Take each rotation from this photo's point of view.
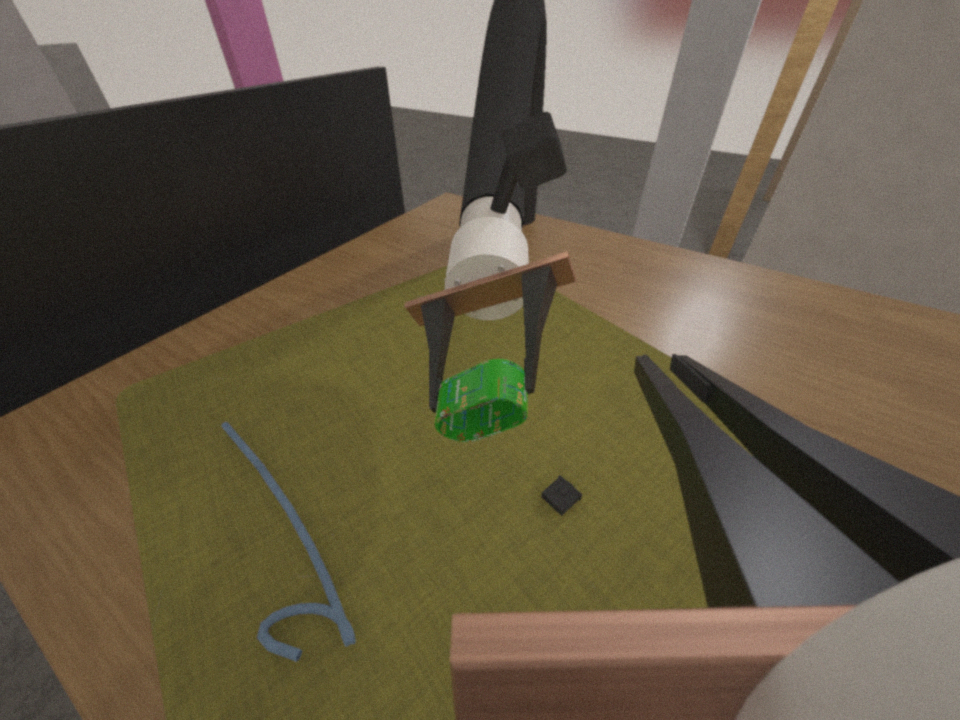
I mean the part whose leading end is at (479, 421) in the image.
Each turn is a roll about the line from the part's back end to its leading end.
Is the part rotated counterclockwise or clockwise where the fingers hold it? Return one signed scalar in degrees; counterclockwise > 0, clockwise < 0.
15
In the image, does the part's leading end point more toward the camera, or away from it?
Toward
